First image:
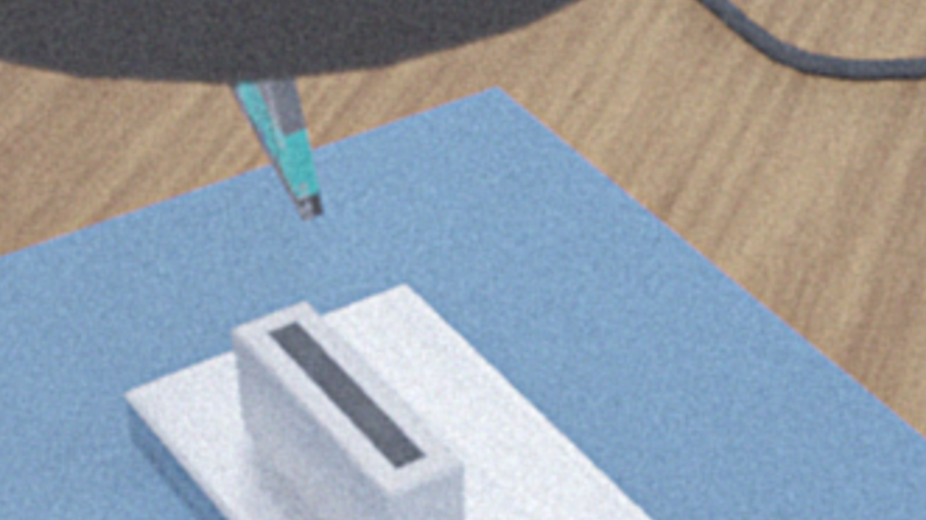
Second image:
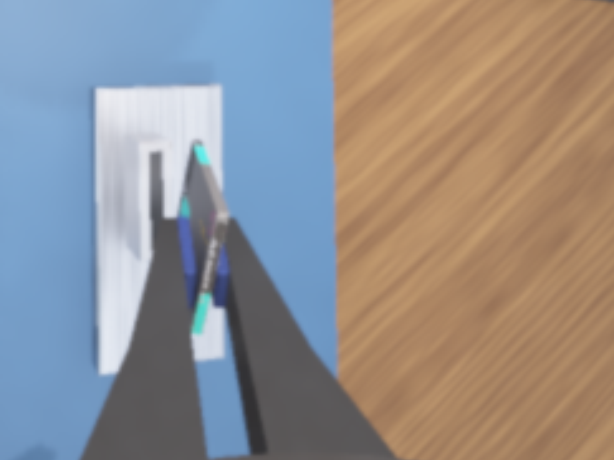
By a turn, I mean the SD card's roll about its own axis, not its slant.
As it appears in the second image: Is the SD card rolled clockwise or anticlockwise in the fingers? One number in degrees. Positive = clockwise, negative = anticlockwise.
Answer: 9
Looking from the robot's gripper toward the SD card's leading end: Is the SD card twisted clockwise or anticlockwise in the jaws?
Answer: clockwise
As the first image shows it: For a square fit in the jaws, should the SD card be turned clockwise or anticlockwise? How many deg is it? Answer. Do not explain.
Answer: 9° anticlockwise
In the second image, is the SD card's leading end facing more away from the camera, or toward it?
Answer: away
